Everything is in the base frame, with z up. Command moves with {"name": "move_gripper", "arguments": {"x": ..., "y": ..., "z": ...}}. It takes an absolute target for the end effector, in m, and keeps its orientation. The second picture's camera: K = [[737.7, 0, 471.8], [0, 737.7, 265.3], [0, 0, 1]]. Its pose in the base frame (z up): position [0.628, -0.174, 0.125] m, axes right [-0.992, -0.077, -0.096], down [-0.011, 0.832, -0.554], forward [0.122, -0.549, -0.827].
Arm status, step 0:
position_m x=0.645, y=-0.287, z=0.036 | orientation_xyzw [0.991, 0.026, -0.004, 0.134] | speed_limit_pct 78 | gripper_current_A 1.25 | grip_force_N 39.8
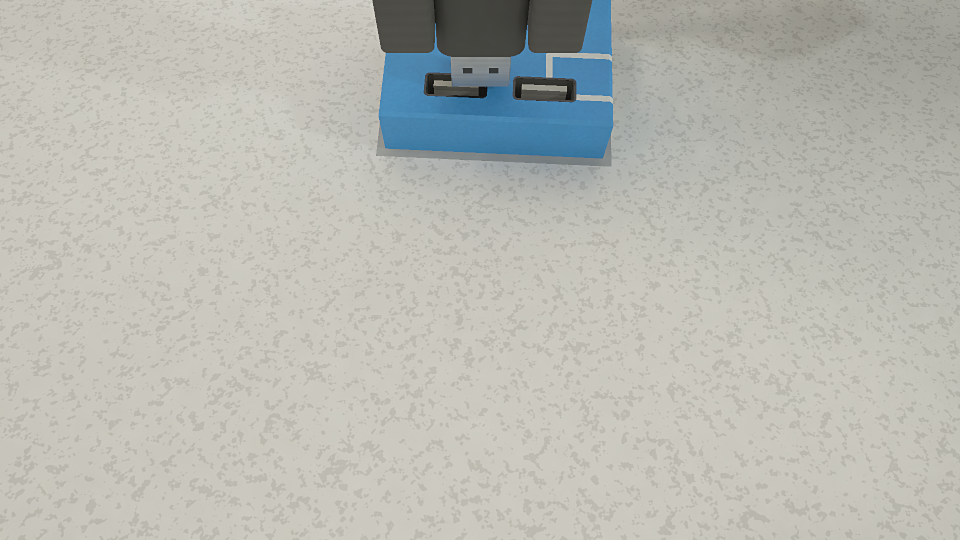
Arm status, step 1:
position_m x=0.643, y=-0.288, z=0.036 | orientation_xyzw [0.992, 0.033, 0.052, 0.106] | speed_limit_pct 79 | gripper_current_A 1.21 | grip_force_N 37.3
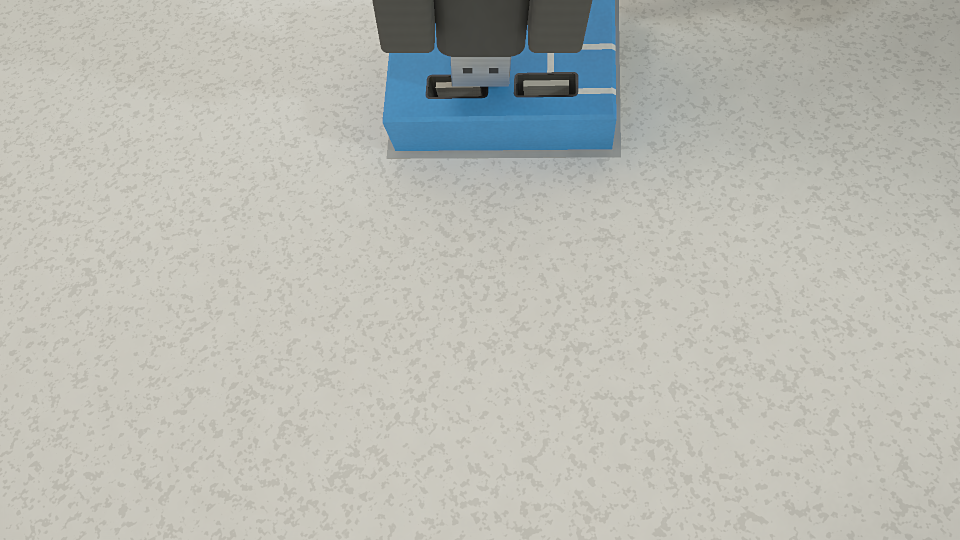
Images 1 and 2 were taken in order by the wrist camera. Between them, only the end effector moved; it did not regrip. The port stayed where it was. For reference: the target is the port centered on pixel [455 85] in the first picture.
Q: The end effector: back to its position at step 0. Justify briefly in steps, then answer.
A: Now at x=0.643, y=-0.288, z=0.036
Move by x=0.002, y=0.001, z=0.000
x: 0.643 + 0.002 = 0.645
y: -0.288 + 0.001 = -0.287
z: 0.036 + 0.000 = 0.036
Answer: {"name": "move_gripper", "arguments": {"x": 0.645, "y": -0.287, "z": 0.036}}
